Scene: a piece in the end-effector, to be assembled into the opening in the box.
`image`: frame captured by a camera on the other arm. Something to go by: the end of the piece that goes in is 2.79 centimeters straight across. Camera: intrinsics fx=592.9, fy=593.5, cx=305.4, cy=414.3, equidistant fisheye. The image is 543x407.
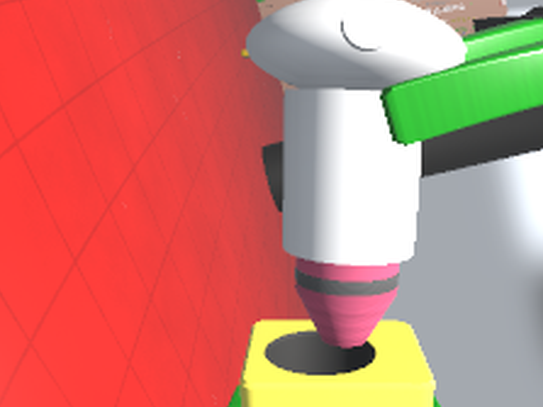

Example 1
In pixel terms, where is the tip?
[343, 337]
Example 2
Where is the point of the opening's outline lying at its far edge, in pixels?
[321, 331]
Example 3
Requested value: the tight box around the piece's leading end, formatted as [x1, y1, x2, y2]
[320, 328, 366, 346]
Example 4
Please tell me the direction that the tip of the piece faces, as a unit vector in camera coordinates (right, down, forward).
[-0.02, 0.86, 0.50]
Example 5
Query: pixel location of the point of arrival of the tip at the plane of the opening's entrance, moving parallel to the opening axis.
[343, 344]
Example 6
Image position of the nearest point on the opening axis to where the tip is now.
[320, 344]
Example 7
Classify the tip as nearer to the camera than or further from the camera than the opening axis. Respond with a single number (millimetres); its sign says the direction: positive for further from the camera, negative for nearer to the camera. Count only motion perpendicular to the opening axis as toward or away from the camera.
+5.1
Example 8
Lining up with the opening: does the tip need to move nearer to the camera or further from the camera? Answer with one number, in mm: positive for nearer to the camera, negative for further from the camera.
+5.1
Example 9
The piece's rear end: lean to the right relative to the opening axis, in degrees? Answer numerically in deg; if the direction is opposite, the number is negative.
+1
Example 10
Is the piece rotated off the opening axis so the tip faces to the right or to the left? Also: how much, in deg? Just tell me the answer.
1° left
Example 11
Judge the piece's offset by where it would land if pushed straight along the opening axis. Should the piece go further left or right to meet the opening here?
left
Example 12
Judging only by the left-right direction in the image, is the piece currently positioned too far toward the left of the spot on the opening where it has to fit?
No
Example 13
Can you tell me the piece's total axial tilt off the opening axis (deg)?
1
